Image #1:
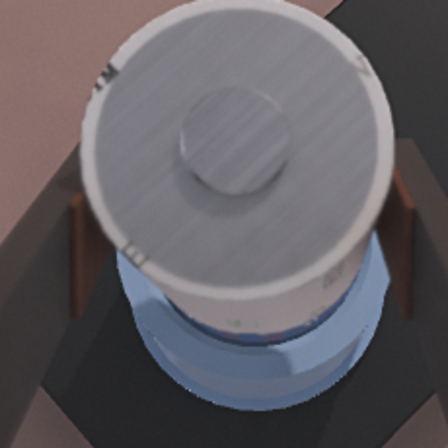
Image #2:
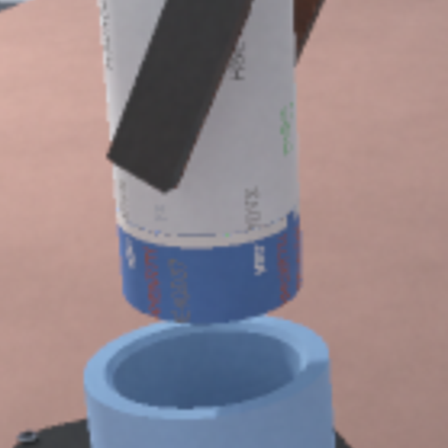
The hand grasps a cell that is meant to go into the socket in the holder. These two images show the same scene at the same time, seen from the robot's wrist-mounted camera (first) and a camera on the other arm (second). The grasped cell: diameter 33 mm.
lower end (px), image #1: [258, 232]
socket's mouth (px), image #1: [255, 236]
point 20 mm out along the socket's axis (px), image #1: [255, 209]
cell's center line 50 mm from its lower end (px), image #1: [241, 164]
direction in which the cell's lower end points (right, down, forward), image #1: [0.02, 0.27, 0.96]
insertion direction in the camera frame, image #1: [-0.01, 0.32, 0.95]
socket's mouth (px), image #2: [207, 362]
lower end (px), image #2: [213, 285]
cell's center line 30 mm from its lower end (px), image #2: [204, 134]
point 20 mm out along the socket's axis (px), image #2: [197, 264]
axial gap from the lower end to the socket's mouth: 16 mm
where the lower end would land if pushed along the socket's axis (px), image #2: [220, 362]
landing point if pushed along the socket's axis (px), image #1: [258, 251]
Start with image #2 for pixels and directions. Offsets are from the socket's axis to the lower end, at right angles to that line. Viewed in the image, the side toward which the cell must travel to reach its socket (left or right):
Left
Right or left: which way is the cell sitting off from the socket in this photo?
right
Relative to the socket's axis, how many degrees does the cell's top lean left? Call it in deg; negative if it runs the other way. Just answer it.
-2
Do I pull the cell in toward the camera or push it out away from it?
Push it out away from the camera, 1 mm.
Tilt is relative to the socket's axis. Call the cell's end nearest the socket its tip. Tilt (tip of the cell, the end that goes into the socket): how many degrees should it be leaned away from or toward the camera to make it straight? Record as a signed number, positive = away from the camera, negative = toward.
-3°
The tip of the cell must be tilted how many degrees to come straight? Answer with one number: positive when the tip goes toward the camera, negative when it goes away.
+3°
